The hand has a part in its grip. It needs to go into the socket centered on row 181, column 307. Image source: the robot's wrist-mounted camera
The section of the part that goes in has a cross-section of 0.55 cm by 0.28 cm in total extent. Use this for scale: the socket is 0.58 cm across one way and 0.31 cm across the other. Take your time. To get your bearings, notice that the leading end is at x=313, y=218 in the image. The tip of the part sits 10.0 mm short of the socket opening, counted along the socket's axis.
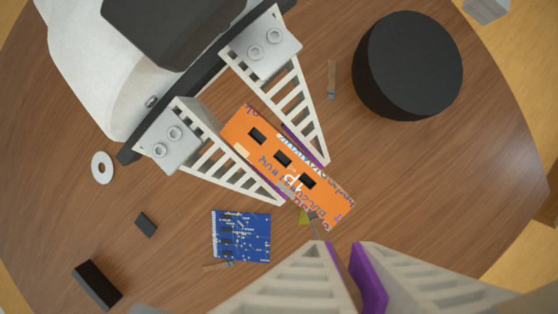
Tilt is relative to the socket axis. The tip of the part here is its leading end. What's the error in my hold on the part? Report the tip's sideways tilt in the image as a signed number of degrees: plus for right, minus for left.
-5.8°
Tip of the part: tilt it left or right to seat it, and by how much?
Right by 5.8°
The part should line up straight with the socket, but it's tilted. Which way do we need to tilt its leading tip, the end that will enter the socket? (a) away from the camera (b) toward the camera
a
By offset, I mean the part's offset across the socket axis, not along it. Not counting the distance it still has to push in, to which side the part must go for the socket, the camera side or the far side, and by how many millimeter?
To the camera side, 9.7 mm.
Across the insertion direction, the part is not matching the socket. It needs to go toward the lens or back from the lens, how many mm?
Toward the lens, 9.7 mm.
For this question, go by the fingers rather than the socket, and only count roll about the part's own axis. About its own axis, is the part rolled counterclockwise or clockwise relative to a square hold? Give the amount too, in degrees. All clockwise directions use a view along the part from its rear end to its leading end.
21.6 degrees counterclockwise
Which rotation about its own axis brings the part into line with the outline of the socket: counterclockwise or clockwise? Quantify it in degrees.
29.4 degrees counterclockwise
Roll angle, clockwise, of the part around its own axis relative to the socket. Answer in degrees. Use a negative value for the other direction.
29.4
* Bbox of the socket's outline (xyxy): [297, 172, 316, 189]
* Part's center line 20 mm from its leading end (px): x=330, y=253
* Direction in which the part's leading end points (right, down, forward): [-0.09, -0.20, 0.98]
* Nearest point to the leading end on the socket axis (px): x=309, y=188
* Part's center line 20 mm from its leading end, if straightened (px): x=320, y=249
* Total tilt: 8.4 degrees
